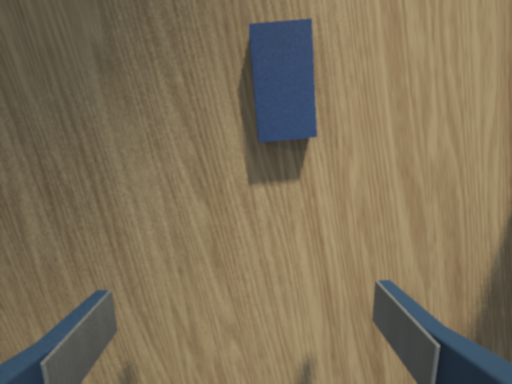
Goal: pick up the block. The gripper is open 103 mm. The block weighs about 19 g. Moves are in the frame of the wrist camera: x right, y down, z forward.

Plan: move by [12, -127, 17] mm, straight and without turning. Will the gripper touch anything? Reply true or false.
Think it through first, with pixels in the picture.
Path of the gripper's tip: [246, 305] to [273, 17]
Height above the table: 48 mm to 8 mm
Nothing is in the way.
Answer: false
